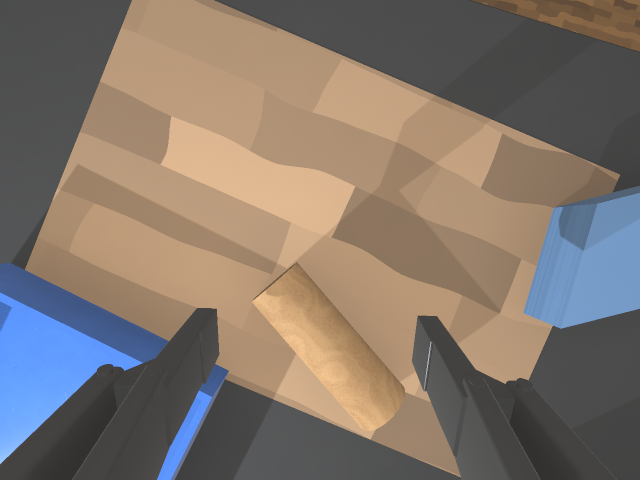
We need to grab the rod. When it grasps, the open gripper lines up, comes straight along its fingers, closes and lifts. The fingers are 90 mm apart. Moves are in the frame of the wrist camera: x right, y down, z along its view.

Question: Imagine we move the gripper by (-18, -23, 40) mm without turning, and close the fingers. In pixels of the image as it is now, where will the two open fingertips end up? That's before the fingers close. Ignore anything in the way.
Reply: (206, 273) and (364, 278)

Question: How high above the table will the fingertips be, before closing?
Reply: 10 mm

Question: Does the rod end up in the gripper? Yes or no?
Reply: No
